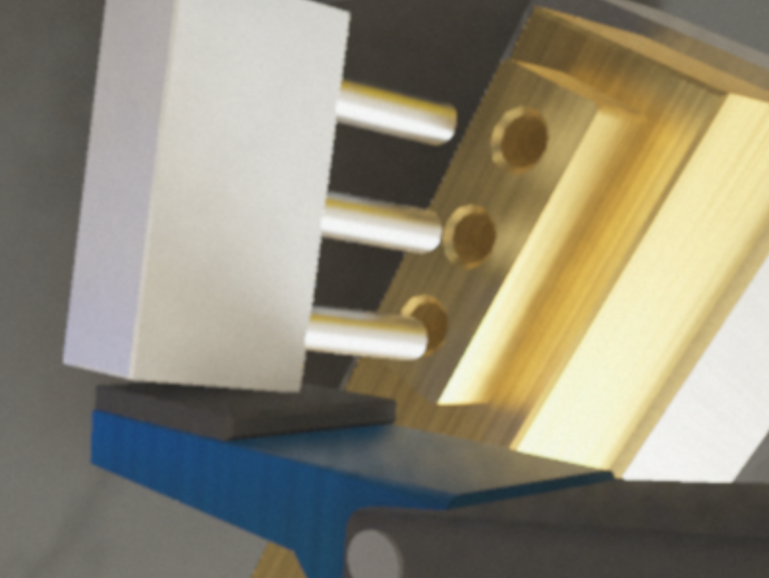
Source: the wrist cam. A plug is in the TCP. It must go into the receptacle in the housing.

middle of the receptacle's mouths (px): (469, 237)
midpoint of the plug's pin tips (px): (425, 231)
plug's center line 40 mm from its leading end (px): (120, 175)
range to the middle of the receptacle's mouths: 13.9 cm
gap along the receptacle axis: 7 mm
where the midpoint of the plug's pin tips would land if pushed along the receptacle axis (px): (467, 236)

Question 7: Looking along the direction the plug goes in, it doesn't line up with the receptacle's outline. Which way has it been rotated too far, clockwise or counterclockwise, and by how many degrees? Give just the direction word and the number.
counterclockwise 27.0

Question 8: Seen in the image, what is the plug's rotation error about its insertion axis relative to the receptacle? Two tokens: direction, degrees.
anticlockwise 27.0

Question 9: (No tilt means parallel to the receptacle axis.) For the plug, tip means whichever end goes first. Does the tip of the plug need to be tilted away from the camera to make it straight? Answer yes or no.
yes

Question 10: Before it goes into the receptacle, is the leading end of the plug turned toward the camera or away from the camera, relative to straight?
toward

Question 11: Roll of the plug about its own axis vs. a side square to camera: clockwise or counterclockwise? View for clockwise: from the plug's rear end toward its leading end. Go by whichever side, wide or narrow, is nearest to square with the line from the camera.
counterclockwise

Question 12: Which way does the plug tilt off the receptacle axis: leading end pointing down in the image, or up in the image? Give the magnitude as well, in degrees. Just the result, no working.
down, 3.4 deg

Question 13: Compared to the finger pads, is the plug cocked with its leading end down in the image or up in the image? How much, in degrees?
down, 5.7 deg

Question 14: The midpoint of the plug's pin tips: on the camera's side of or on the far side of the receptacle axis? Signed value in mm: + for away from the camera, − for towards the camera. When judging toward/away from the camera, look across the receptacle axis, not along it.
0
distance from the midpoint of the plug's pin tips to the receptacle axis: 0 mm
